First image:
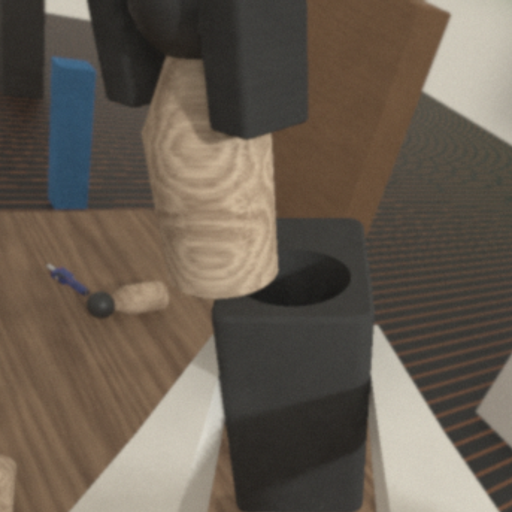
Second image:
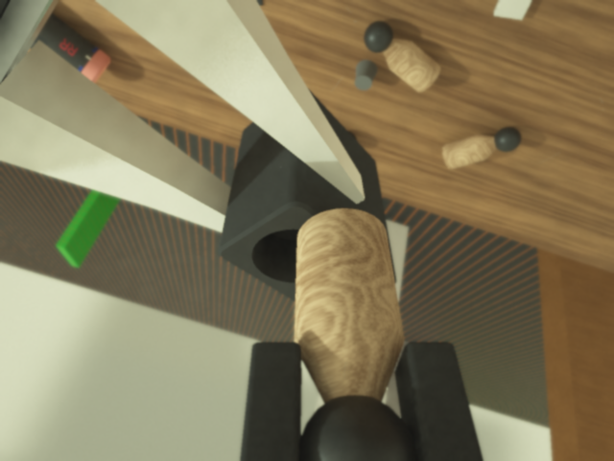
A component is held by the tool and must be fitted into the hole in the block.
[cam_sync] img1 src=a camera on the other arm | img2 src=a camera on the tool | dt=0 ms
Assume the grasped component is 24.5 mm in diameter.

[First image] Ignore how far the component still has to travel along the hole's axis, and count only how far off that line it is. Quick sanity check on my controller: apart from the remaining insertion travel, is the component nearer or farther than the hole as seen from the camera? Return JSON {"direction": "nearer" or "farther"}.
{"direction": "farther"}
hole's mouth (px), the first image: (293, 276)
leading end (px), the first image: (223, 271)
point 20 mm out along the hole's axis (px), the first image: (290, 188)
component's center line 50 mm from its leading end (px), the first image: (194, 15)
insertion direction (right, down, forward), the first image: [0.00, 0.80, 0.60]
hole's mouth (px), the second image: (295, 258)
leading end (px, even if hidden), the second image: (341, 238)
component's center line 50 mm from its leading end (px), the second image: (355, 436)
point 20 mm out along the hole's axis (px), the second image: (293, 319)
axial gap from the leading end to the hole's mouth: 0.2 mm
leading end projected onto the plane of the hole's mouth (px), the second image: (341, 238)
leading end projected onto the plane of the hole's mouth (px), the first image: (223, 272)
